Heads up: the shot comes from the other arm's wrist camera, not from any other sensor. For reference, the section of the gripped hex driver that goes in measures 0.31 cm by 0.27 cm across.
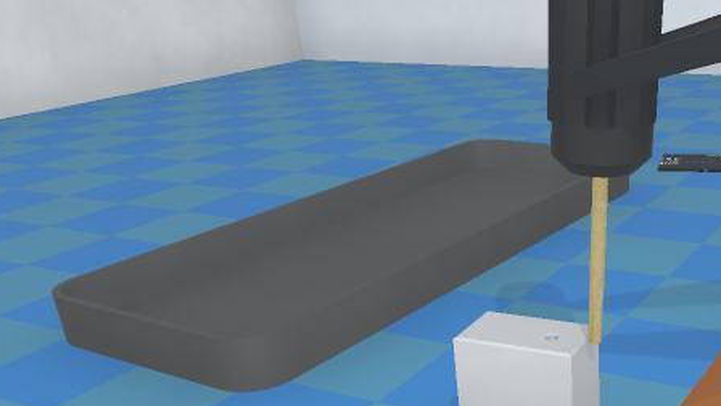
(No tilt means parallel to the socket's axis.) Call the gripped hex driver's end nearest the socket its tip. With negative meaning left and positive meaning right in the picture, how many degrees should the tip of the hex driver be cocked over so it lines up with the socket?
2.3°
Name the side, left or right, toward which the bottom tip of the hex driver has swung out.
left
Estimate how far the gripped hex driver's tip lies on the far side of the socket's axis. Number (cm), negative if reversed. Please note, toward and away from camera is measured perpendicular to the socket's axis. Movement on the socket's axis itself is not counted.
-0.35
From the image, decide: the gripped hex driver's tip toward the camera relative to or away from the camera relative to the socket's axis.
Toward
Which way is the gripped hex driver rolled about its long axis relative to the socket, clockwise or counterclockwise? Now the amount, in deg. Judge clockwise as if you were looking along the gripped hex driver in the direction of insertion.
Can't tell exactly from this view: probably between 2.0 degrees counterclockwise and 55.0 degrees counterclockwise. I'd look again from closer, or from another side.
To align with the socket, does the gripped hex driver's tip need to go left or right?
Left
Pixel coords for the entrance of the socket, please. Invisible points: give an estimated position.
(552, 337)
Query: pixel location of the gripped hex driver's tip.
(594, 341)
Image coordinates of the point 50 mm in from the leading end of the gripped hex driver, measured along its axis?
(603, 105)
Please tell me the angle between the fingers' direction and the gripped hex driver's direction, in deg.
71.8 degrees
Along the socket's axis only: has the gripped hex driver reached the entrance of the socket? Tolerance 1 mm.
Yes
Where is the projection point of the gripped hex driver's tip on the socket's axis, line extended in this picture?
(552, 336)
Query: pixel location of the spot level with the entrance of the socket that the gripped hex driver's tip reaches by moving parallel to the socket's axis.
(594, 342)
